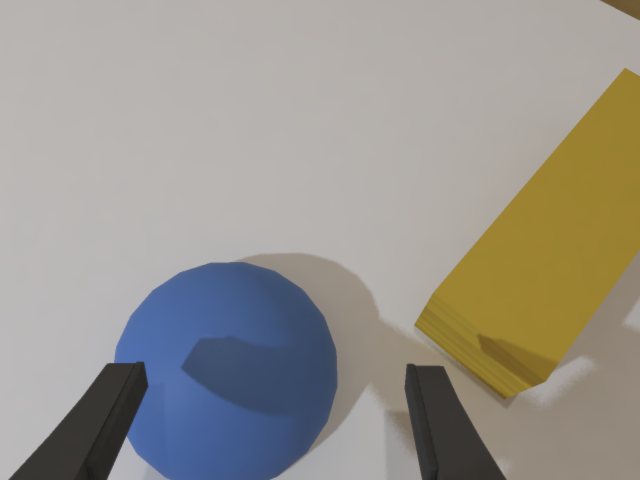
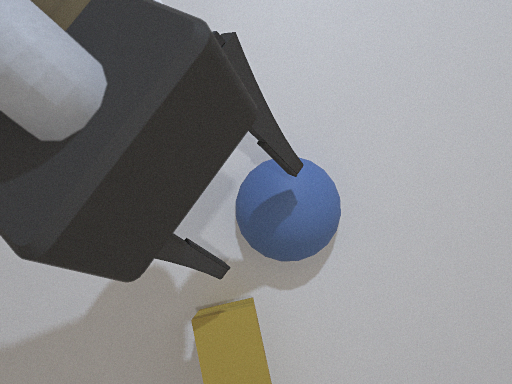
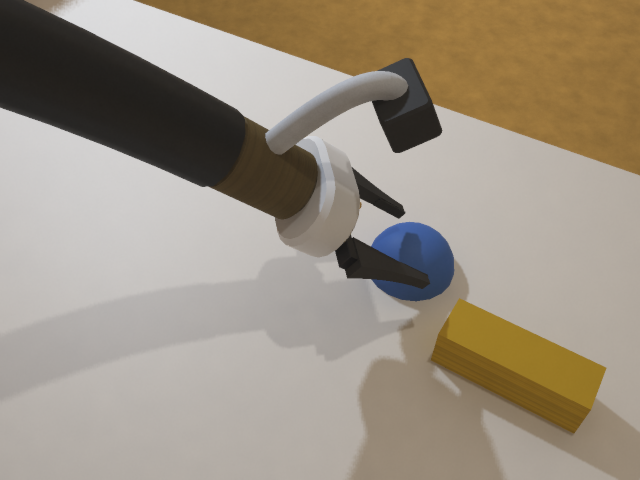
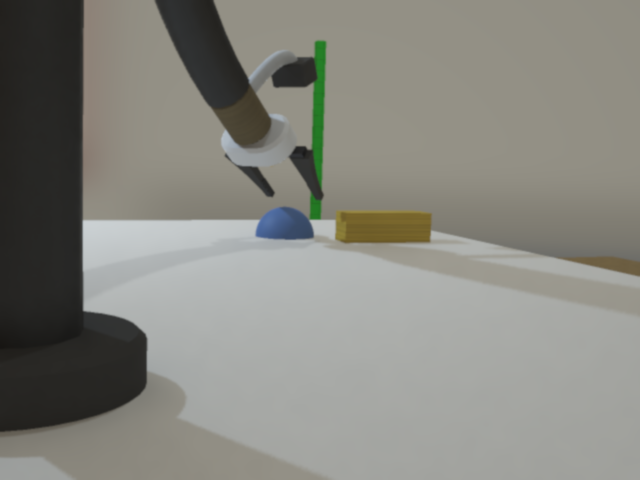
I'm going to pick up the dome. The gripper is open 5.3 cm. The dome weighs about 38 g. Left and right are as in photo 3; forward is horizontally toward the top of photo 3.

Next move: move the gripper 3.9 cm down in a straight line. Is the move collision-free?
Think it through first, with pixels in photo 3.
Path of the gripper's tip: (413, 245) to (405, 282)
Height above the table: 4.4 cm to 0.5 cm
After 1.3 cm, a finger hits the dome at (397, 231).
Answer: No.
